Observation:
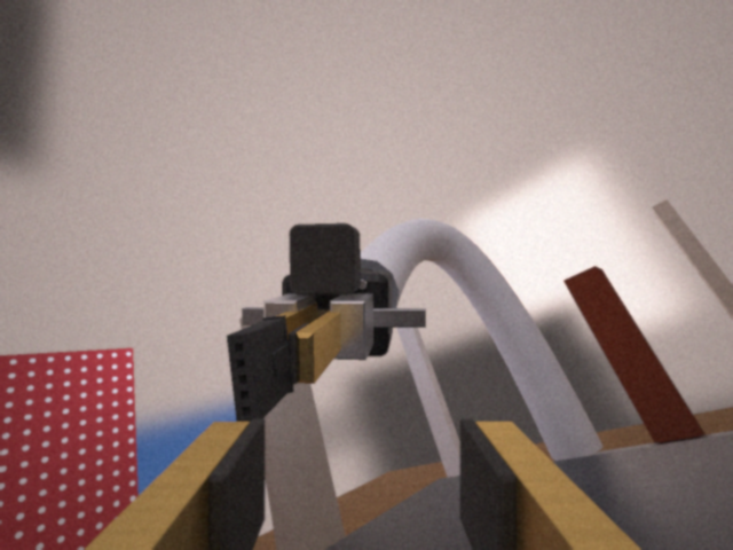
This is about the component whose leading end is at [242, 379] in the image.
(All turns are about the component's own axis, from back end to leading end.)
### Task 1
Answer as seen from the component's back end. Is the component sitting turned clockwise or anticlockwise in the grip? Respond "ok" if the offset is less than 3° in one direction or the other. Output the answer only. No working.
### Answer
Clockwise

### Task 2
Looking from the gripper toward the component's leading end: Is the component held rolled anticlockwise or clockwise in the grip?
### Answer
Clockwise

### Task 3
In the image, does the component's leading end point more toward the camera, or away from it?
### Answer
Toward
